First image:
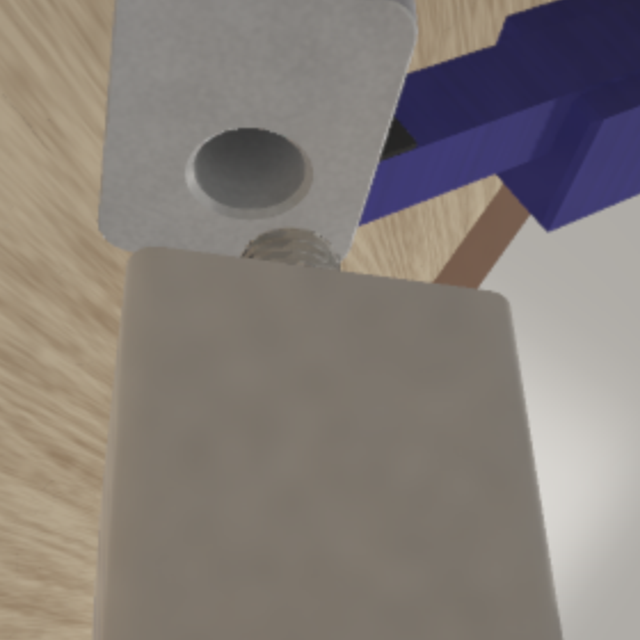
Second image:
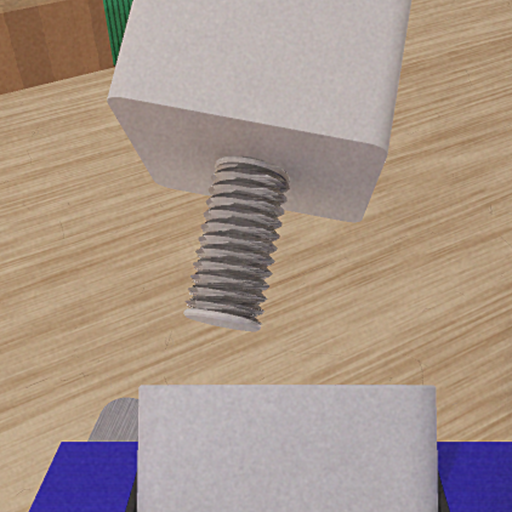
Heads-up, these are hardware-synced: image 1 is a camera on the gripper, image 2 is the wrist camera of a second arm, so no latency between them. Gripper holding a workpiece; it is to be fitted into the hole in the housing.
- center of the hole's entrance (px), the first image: (249, 175)
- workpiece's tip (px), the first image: (288, 266)
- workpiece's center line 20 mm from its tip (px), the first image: (293, 412)
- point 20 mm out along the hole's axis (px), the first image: (250, 342)
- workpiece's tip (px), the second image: (221, 323)
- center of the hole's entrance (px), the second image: (253, 385)
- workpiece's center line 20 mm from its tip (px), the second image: (253, 168)
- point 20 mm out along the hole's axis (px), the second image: (253, 231)
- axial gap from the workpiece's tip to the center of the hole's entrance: 7.5 mm
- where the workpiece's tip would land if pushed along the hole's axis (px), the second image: (221, 385)
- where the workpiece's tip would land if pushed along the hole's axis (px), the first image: (287, 207)

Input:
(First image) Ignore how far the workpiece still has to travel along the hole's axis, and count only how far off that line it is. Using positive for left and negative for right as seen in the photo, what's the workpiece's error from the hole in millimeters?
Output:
-3.6 mm

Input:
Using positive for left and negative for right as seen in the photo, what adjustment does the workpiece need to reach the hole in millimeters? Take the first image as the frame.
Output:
+3.6 mm

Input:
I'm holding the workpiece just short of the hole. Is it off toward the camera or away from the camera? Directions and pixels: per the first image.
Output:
It's off away from the camera.

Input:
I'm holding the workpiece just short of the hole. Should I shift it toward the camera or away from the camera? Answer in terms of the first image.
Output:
I should shift it toward the camera.

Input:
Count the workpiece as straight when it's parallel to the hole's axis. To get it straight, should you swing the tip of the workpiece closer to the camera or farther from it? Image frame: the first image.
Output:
closer

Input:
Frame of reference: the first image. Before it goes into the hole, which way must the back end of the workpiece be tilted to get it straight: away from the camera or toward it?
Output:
The back end must be tilted 11° away from the camera.

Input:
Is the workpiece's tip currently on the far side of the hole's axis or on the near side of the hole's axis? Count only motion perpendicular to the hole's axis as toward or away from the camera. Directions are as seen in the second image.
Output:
near side

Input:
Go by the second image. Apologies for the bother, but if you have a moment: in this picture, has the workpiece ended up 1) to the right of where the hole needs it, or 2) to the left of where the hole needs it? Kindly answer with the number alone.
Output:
2

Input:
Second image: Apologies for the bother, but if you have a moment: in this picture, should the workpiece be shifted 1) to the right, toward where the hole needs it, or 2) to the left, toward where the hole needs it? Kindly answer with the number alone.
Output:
1
